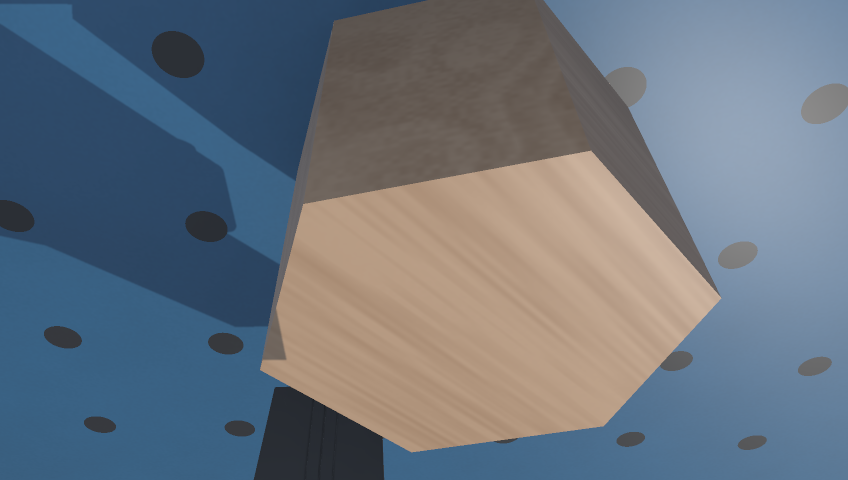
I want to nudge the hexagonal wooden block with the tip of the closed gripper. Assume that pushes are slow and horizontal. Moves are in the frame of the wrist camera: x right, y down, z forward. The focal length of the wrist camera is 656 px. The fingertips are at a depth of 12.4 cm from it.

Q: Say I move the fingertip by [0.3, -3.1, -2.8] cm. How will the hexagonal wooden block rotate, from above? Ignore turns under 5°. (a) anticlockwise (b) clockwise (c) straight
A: b
